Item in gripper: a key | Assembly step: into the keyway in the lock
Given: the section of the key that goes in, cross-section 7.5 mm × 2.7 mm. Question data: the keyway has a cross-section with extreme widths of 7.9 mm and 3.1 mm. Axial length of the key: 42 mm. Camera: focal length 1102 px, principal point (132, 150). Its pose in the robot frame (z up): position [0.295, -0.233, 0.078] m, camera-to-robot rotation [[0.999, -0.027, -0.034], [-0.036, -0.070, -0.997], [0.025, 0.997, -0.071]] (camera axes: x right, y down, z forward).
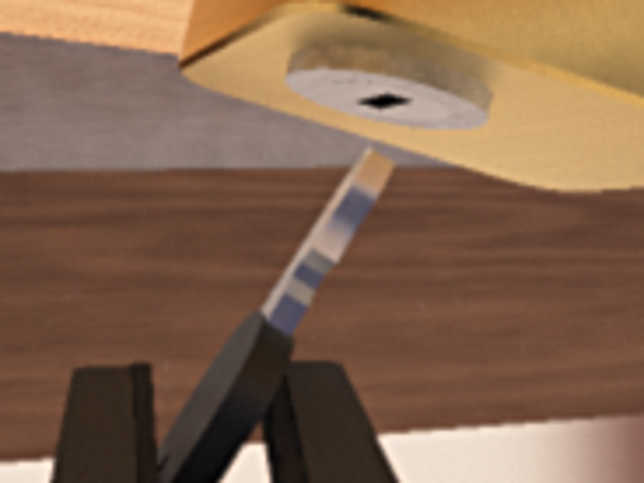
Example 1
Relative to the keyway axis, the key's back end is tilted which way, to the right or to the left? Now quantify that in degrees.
left, 19 degrees
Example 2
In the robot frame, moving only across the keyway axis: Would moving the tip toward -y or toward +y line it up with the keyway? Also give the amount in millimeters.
-y, 5 mm
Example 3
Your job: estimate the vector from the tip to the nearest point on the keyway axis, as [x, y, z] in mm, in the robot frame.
[-0.3, -4.9, 0.3]
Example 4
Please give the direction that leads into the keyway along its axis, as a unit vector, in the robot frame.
[0.27, -0.07, -0.96]
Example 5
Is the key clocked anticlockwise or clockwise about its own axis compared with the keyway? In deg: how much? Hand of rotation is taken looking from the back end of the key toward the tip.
anticlockwise, 13 degrees
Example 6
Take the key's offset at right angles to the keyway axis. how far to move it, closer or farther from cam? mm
farther, 5 mm
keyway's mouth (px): (383, 101)
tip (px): (381, 156)
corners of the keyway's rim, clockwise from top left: (354, 101), (387, 92), (415, 100), (380, 109)
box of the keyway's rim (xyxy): [354, 92, 415, 109]
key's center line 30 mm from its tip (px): (217, 414)
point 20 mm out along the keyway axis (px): (341, 289)
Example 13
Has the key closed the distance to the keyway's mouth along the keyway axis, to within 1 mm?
no
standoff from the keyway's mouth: 7 mm
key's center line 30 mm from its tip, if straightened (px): (312, 460)
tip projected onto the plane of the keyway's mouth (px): (395, 92)
